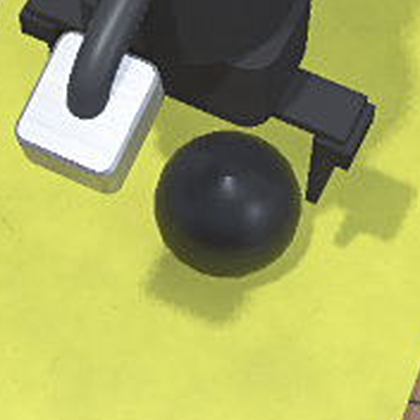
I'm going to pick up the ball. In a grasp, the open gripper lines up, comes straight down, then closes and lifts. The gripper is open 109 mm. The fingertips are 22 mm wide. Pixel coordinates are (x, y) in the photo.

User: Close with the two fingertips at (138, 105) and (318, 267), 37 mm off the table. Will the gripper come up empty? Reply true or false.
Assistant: false
